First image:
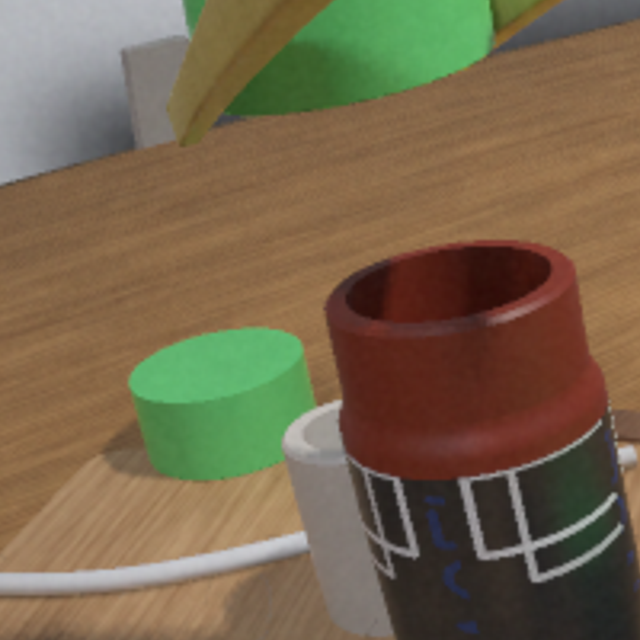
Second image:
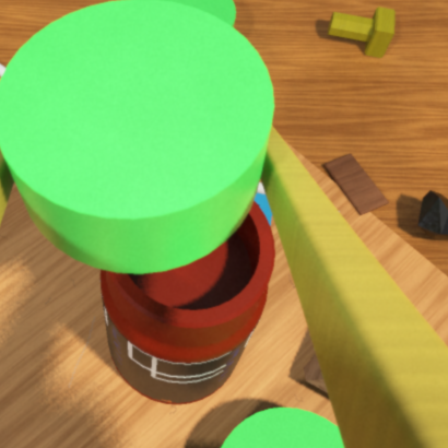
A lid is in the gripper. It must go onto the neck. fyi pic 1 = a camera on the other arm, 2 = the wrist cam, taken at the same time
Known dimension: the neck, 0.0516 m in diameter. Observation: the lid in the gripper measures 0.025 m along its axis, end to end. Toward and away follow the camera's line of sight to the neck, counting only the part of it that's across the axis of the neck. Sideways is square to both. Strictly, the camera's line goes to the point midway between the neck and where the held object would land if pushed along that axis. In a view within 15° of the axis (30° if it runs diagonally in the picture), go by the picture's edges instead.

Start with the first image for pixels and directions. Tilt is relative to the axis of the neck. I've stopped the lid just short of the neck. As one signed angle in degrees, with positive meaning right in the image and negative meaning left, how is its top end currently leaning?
-3°

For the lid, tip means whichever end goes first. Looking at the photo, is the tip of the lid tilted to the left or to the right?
To the right.

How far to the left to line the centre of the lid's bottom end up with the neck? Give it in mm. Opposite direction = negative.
-12.6

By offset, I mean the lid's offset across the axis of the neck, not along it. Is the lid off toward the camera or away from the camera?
toward the camera
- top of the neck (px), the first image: [448, 281]
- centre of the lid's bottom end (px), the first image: [348, 69]
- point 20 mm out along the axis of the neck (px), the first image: [431, 183]
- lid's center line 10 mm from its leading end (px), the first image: [338, 15]
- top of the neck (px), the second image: [189, 240]
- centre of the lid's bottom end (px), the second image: [138, 160]
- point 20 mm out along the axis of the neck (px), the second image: [194, 208]
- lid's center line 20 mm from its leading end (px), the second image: [133, 108]
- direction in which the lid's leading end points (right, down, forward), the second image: [0.06, 0.58, 0.81]
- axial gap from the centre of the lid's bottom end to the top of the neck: 45.7 mm
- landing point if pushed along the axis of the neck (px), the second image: [138, 244]
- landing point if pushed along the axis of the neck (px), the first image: [388, 307]
